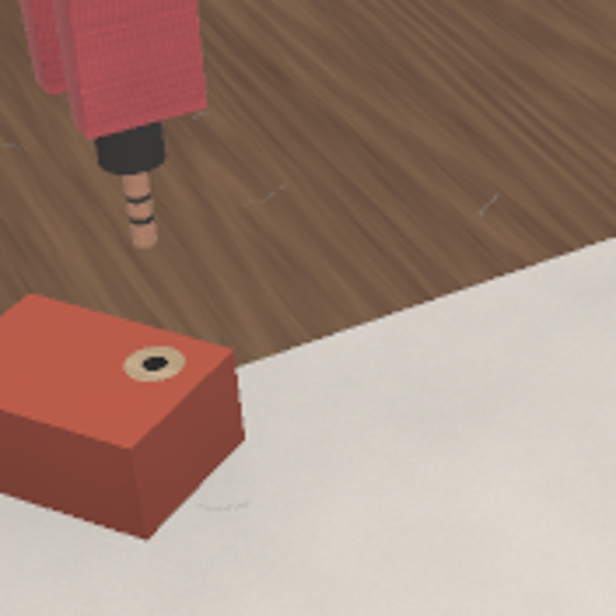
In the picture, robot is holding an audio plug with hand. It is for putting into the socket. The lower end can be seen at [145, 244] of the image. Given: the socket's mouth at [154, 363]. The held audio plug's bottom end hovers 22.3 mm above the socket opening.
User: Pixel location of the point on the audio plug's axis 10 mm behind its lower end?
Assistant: [136, 183]
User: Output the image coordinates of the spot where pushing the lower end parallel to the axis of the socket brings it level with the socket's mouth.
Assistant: [165, 369]
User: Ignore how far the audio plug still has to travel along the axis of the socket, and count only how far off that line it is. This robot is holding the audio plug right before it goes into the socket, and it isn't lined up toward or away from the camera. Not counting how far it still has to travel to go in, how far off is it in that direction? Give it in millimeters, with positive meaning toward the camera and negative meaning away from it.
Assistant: +2.0 mm
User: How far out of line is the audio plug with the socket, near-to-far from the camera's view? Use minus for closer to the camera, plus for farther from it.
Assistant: -2.0 mm
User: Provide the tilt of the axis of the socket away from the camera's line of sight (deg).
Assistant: 56
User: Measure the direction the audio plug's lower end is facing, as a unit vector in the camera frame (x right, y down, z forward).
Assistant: [0.01, 0.79, 0.61]
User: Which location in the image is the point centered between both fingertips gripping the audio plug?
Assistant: [120, 93]
